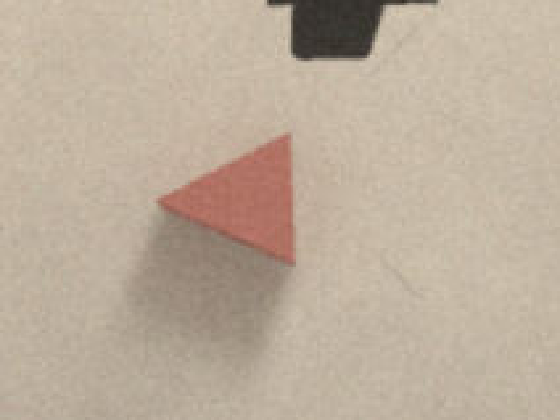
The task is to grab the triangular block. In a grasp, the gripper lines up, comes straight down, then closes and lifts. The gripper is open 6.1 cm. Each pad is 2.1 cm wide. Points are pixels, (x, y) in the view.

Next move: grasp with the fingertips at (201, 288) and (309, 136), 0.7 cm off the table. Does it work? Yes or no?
Yes
